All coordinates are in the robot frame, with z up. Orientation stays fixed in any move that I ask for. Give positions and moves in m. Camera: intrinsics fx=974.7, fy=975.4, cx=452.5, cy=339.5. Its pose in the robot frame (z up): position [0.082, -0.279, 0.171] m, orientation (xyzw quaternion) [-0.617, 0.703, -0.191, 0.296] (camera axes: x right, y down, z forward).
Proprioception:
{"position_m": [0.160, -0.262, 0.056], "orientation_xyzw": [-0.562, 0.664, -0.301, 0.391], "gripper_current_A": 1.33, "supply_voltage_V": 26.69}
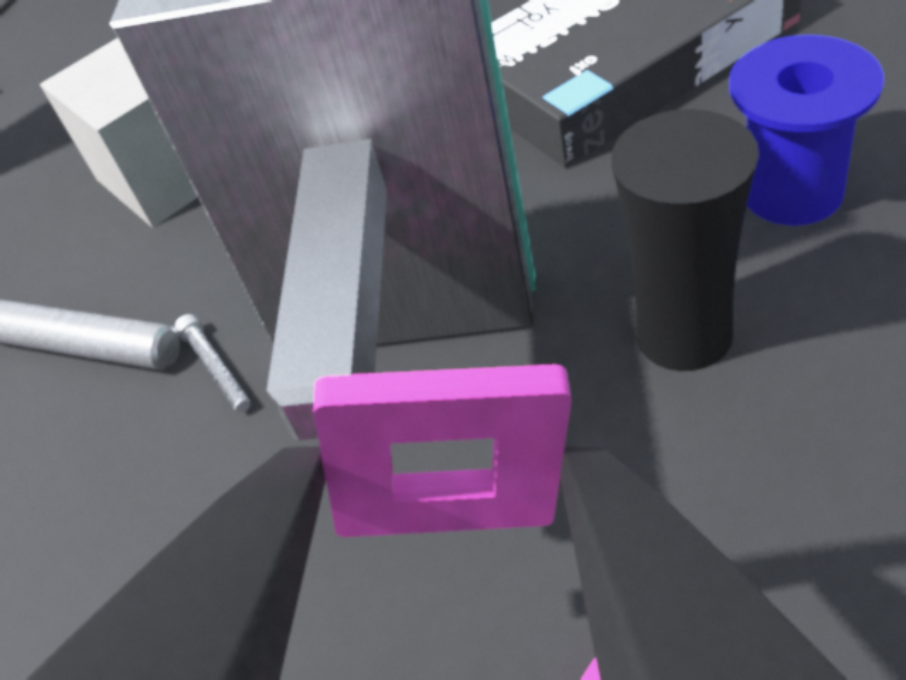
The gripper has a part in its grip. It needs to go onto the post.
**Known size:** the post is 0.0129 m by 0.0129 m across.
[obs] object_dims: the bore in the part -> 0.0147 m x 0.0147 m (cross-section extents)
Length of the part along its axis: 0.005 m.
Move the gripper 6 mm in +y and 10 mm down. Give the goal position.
[0.160, -0.256, 0.046]
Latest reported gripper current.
1.33 A
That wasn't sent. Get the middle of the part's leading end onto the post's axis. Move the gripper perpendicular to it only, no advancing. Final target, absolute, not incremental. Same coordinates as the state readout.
[0.161, -0.243, 0.054]
